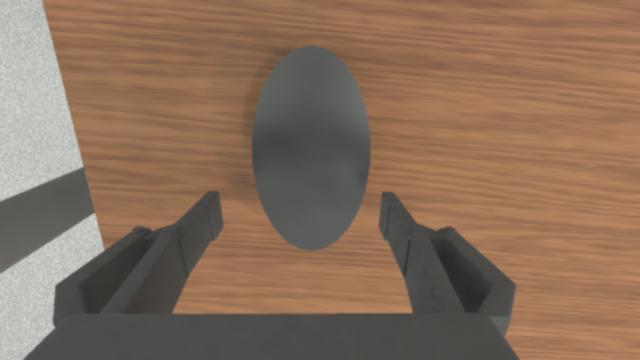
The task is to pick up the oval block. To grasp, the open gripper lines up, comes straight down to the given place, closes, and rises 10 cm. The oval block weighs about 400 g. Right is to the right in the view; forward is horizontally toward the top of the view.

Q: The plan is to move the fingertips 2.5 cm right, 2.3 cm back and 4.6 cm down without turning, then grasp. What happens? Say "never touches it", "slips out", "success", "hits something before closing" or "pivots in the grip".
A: hits something before closing
